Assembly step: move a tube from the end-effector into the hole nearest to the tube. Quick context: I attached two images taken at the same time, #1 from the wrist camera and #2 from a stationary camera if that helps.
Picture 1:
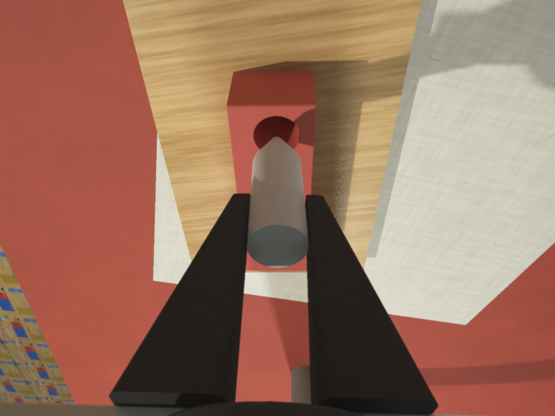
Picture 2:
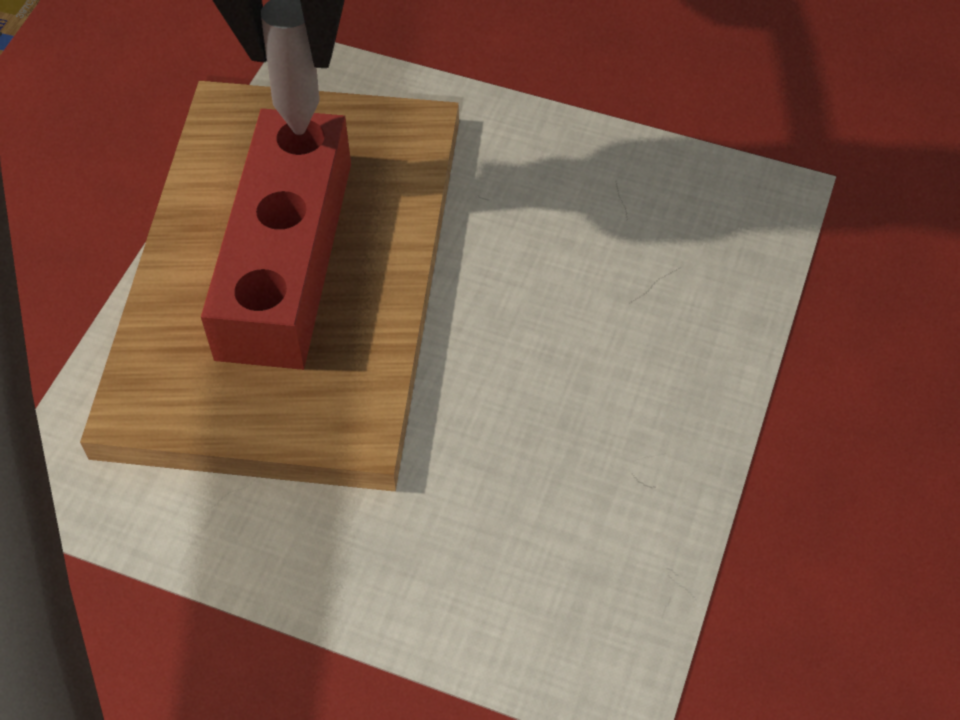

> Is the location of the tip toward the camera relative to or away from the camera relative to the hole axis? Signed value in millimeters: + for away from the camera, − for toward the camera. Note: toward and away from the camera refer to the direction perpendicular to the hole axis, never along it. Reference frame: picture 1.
0.1
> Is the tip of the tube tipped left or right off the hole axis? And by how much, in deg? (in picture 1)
1° left
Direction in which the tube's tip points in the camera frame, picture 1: [0.00, -0.65, 0.76]
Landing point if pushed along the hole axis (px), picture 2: (300,137)
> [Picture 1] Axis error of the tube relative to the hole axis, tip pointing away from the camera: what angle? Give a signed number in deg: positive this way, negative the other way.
3
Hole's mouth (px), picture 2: (300,136)
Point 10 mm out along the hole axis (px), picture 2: (297,121)
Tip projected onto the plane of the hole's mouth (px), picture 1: (276,136)
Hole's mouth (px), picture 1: (276,136)
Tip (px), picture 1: (276,141)
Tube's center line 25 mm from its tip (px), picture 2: (294,89)
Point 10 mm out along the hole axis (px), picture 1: (276,148)
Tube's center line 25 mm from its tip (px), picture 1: (277,173)
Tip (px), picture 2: (299,130)
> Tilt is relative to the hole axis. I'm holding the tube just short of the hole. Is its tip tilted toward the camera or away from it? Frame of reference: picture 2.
Toward the camera.
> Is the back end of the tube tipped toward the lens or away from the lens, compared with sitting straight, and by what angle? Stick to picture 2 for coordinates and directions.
Away from the lens, 3°
